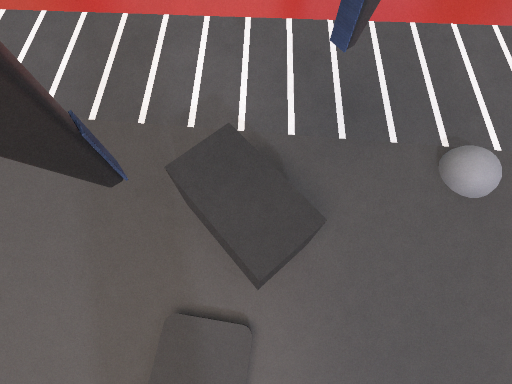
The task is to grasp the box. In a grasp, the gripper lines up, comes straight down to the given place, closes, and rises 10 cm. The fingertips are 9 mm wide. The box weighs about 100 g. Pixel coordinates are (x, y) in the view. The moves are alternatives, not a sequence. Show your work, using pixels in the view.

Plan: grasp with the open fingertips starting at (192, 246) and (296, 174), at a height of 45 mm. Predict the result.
Way in: clear.
The fingers overlap it by 29 mm from their tips.
Width at the pads: 57 mm
Once gripped, the pads press on it about 5° from head-on.
Weight: about 100 g
Center of mass: (244, 210), 3 mm horizontally from the middle of where it's gripped
The pads can hold that.
Answer: It's held firmly, and lifts cleanly.

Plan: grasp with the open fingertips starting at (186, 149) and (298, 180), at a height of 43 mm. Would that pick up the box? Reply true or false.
Way in: clear.
The fingers overlap it by 30 mm from their tips.
They meet a corner or a slope.
That's too steep for friction to hold.
Answer: false

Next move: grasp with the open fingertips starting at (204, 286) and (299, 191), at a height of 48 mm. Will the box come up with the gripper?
Way in: clear.
The fingers overlap it by 25 mm from their tips.
Width at the pads: 58 mm
Once gripped, the pads press on it about 5° from head-on.
Weight: about 100 g
Center of mass: (244, 210), 22 mm horizontally from the middle of where it's gripped
The pads can hold that.
Answer: Yes.
